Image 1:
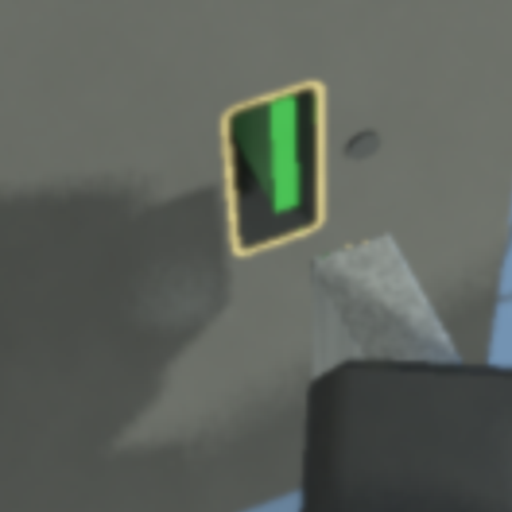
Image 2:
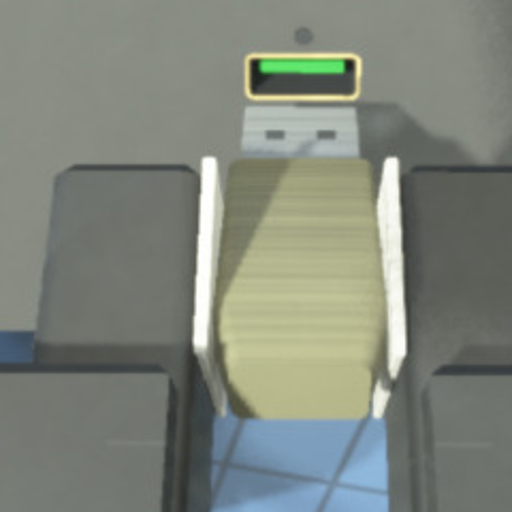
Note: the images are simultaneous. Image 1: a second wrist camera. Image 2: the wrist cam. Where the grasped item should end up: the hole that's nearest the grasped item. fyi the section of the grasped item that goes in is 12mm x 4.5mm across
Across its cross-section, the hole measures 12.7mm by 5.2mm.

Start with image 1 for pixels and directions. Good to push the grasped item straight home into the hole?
Yes. It's lined up and straight, so slide it straight in.
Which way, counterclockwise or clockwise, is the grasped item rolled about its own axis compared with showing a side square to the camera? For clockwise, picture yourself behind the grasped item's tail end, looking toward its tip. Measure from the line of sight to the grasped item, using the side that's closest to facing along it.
clockwise
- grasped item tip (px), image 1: (348, 308)
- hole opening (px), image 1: (275, 172)
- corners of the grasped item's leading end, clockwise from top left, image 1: (308, 258), (388, 229), (382, 352), (311, 379)
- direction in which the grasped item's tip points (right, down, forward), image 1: [-0.45, -0.83, 0.33]
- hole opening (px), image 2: (302, 77)
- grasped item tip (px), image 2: (300, 123)
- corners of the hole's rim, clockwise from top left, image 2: (247, 57), (357, 57), (355, 96), (249, 95)
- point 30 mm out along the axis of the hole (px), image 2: (301, 239)
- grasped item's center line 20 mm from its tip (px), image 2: (300, 240)
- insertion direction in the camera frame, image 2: [0.01, -0.61, 0.79]
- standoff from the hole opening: 10.0 mm
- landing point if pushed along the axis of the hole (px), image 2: (301, 78)
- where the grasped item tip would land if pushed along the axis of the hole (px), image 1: (273, 171)
